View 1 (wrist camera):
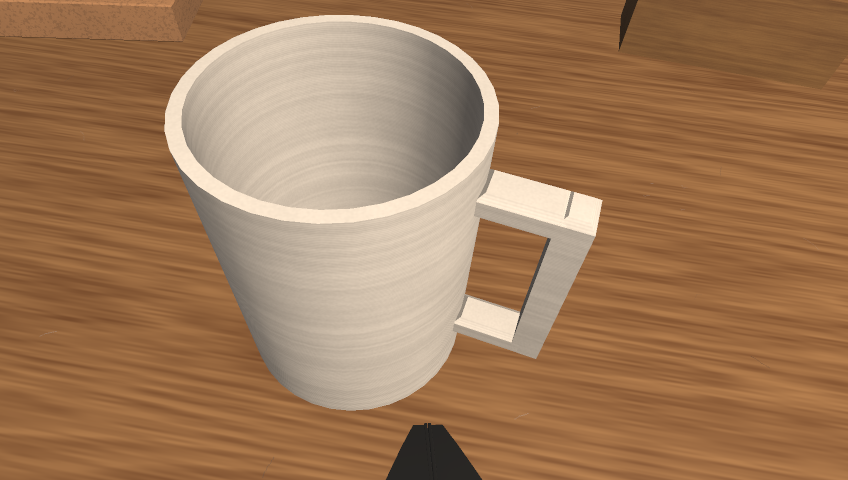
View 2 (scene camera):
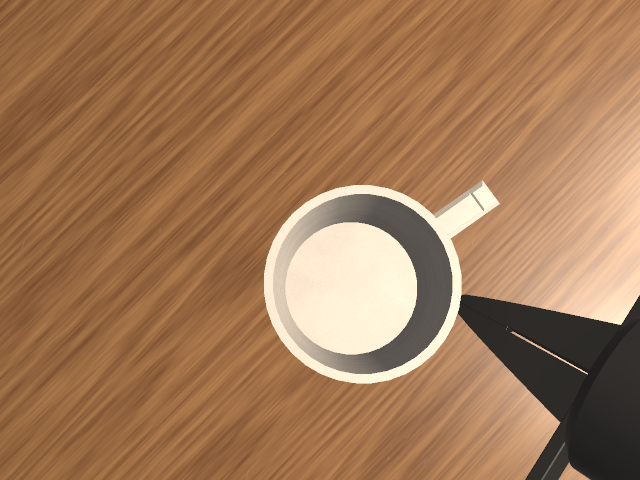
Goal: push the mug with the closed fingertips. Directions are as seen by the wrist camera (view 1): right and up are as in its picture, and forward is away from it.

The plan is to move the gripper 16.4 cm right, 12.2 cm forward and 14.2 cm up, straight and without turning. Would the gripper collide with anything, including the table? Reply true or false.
true

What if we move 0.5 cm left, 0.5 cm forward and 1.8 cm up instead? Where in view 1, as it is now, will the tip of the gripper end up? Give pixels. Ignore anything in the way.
[410, 369]

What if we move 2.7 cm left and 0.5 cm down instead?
[337, 448]
